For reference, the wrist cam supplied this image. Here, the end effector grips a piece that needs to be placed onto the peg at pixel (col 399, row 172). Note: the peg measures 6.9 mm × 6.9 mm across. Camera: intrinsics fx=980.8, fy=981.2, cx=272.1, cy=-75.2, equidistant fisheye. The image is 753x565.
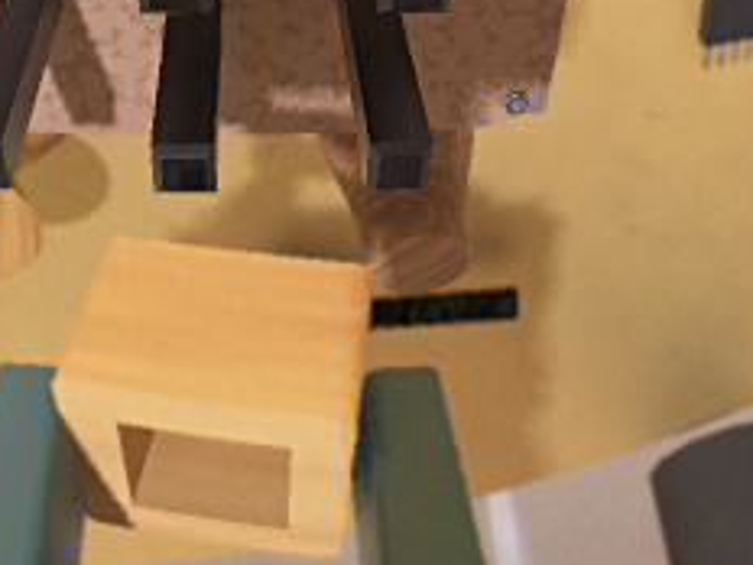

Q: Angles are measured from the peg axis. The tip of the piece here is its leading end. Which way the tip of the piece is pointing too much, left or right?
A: It points too much to the right.
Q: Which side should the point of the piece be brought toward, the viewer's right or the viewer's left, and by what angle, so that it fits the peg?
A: The viewer's left, 10°
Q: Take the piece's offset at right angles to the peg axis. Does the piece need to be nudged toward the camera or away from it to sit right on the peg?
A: Away from it
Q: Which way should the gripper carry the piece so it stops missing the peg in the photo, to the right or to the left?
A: It should carry it to the right.
